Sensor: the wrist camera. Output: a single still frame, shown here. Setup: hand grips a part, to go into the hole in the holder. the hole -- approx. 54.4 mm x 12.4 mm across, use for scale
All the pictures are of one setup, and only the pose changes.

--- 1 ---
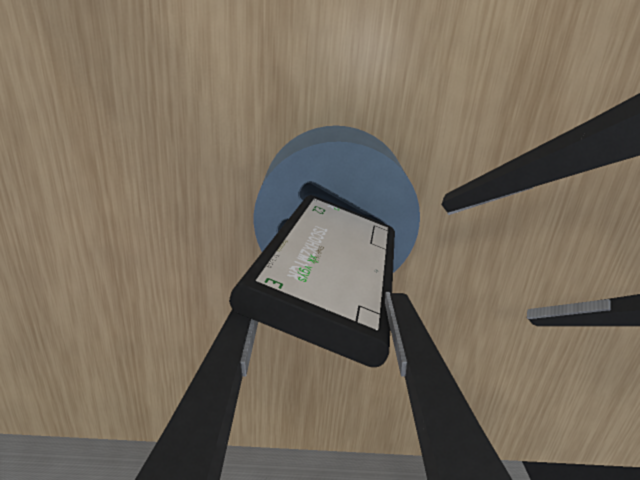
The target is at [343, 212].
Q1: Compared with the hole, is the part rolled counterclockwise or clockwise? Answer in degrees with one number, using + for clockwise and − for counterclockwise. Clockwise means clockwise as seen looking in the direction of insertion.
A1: -12

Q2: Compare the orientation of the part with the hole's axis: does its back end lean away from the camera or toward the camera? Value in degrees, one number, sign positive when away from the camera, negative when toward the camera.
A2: -6
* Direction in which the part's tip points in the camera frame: [0.17, -0.35, 0.92]

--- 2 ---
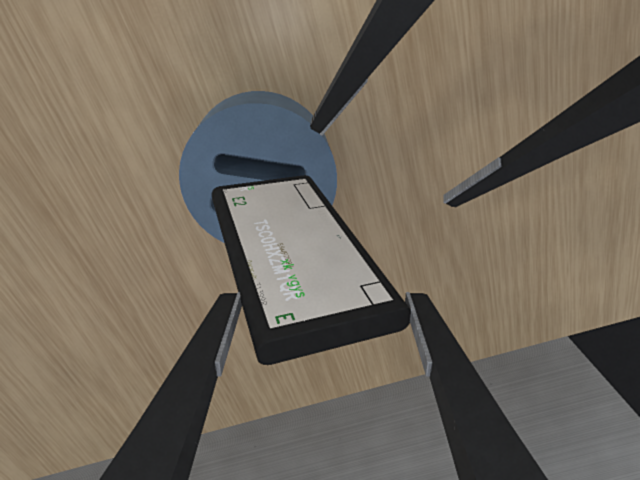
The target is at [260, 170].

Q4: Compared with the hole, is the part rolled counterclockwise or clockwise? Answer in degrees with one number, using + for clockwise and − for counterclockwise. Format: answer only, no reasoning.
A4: -11

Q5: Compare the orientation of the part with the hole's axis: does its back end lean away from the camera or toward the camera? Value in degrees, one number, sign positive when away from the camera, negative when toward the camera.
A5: 3
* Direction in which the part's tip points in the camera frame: [-0.33, -0.52, 0.79]

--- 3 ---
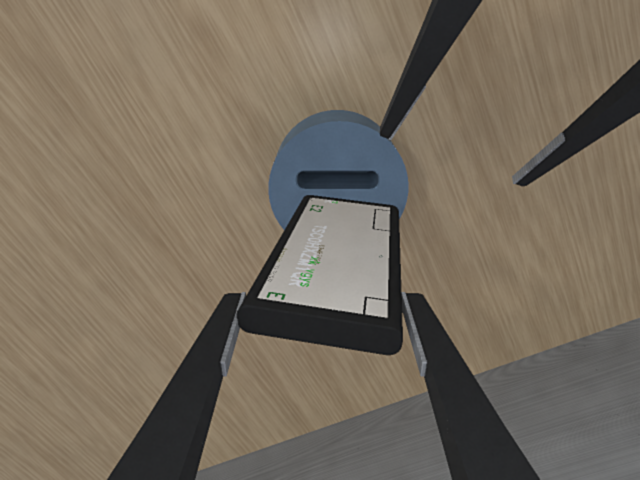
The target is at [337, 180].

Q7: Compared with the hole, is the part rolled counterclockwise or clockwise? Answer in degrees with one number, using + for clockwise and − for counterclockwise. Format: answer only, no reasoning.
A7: 4

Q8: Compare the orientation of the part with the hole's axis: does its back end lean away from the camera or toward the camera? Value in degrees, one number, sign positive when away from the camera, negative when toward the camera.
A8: -2
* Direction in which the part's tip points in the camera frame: [0.15, -0.41, 0.90]

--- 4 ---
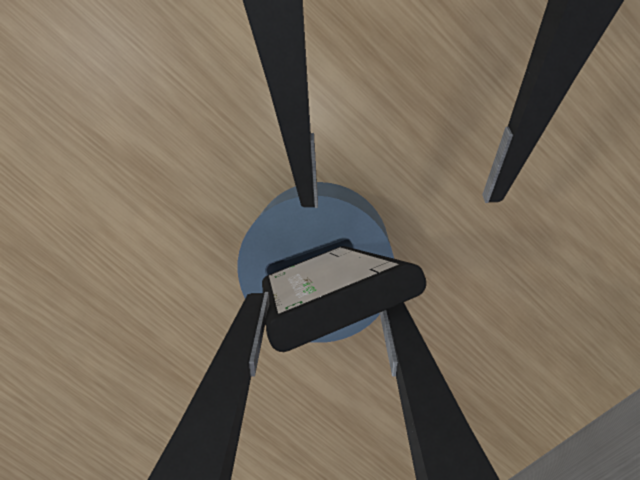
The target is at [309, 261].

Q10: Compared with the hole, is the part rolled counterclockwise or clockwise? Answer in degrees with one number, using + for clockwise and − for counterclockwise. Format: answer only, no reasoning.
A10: 1

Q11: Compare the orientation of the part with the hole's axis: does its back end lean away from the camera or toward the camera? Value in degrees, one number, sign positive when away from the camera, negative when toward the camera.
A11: -18
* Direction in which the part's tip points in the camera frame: [-0.16, -0.03, 0.99]

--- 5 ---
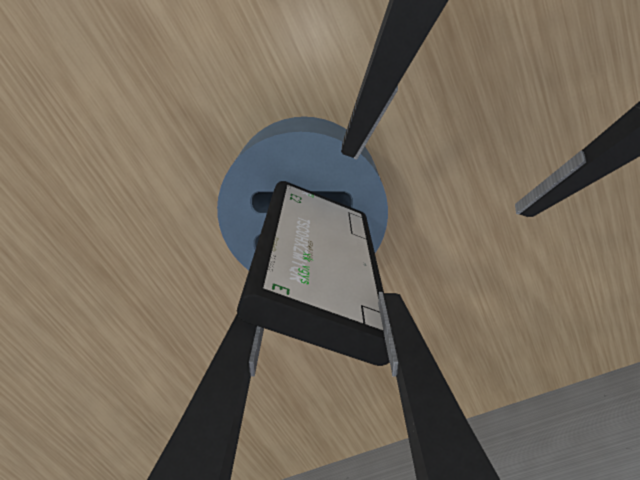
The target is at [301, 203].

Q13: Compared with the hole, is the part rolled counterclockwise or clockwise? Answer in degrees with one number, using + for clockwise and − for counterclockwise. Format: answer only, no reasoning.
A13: 23

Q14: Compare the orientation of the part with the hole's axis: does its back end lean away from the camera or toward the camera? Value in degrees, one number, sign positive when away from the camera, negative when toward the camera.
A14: 0
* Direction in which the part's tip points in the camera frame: [0.00, -0.43, 0.90]

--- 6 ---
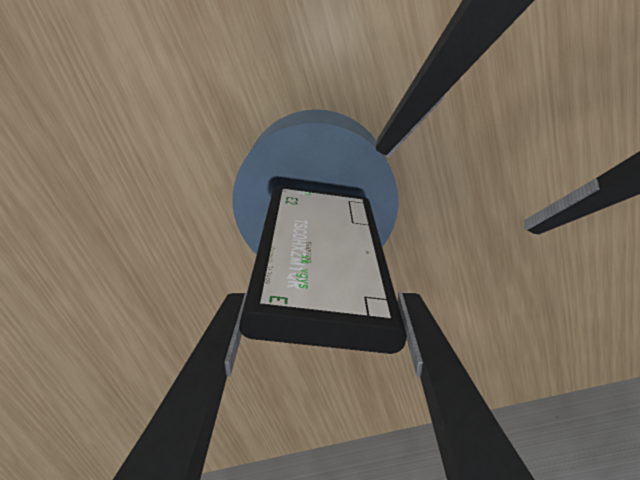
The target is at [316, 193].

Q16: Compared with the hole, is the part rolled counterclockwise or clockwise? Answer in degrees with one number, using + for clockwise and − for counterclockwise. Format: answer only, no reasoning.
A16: 0

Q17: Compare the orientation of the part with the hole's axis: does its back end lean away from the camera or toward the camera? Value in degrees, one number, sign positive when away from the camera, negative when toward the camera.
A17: 2
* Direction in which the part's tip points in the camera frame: [-0.01, -0.46, 0.89]
